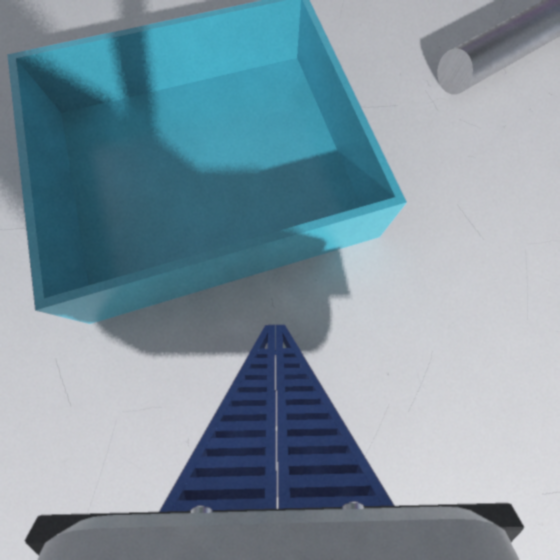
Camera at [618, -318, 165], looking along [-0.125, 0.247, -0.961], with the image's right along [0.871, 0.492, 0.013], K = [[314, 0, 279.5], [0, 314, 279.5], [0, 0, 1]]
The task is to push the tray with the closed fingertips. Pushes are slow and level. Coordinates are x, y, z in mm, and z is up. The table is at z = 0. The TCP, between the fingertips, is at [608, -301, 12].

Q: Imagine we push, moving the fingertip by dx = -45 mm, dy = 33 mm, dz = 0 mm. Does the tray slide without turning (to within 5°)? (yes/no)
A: yes
